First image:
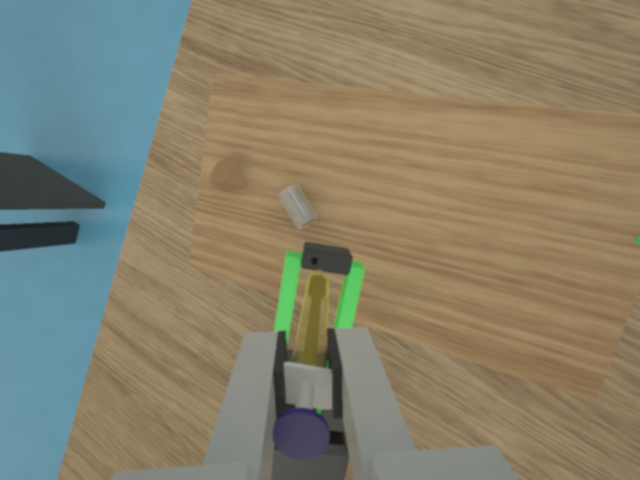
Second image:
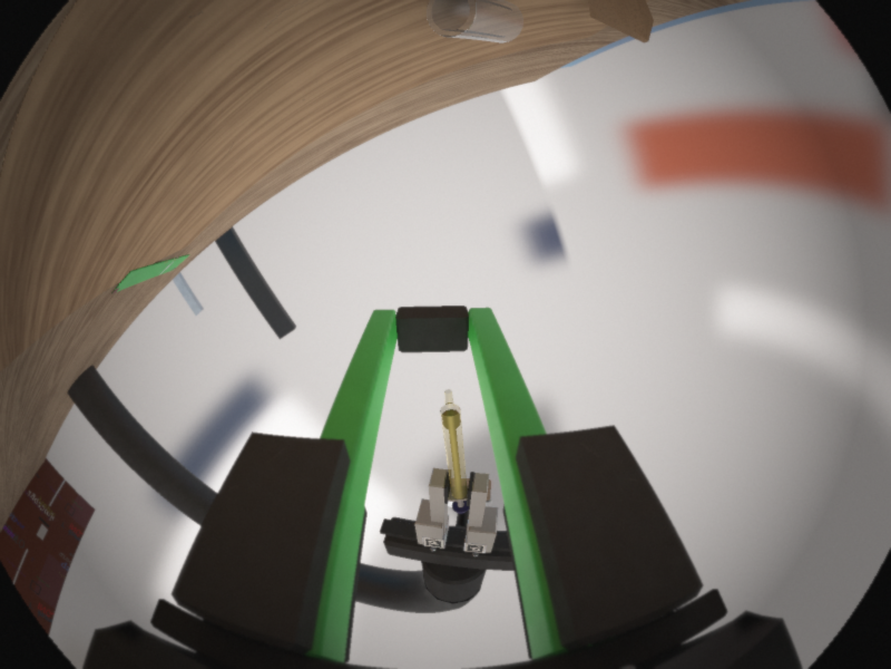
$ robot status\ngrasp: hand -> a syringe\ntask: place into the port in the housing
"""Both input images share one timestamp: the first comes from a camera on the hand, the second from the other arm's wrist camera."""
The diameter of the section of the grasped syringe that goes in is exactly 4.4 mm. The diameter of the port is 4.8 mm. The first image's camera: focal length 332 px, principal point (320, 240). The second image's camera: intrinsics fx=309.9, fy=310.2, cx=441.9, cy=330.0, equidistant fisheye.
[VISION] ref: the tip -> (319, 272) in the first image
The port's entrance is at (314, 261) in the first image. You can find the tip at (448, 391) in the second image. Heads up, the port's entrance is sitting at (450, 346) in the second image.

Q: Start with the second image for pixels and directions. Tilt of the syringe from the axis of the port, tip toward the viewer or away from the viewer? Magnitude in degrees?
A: away, 1°

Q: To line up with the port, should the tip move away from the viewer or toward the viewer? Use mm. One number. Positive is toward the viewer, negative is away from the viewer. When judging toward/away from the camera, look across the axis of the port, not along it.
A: +2.3

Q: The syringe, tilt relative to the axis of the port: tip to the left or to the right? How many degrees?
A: left, 5°

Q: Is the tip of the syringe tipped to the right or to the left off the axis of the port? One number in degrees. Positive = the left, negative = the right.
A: +5

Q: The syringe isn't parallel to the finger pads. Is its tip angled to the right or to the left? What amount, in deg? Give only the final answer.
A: left, 5°
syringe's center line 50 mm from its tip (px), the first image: (313, 322)
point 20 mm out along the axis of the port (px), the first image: (316, 272)
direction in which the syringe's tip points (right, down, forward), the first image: [0.04, -0.25, 0.97]
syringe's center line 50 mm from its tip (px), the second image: (455, 460)
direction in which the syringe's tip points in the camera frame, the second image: [-0.10, -0.91, -0.41]
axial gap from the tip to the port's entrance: 25.7 mm
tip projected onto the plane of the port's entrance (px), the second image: (448, 343)
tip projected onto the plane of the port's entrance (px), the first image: (316, 257)

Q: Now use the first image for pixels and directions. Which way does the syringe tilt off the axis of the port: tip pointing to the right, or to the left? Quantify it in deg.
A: right, 5°

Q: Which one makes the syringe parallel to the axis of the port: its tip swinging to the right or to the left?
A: left

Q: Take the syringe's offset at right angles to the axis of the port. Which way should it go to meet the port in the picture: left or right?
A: Left

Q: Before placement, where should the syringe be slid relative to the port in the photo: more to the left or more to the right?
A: It should be slid more to the left.
